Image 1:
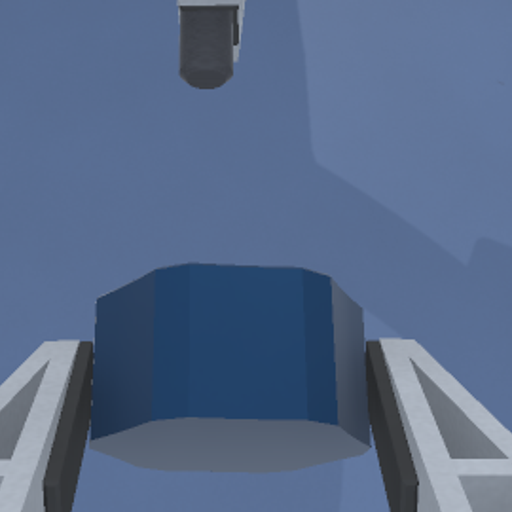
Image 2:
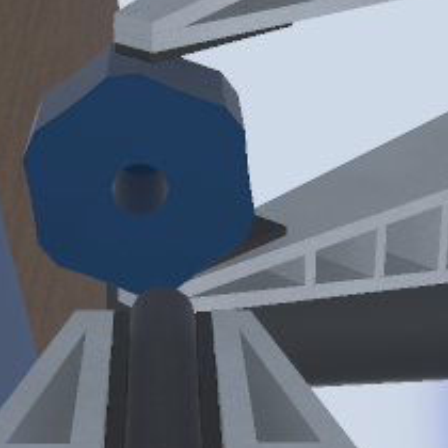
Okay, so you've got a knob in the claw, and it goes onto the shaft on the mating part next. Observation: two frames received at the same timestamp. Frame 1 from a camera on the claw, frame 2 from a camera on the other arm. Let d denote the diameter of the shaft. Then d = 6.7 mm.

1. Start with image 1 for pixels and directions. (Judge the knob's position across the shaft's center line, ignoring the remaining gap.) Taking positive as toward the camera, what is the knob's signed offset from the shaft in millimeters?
-2.8 mm
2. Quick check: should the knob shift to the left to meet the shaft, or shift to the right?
It should shift to the left.
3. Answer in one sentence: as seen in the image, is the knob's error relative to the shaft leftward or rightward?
Its error is rightward.
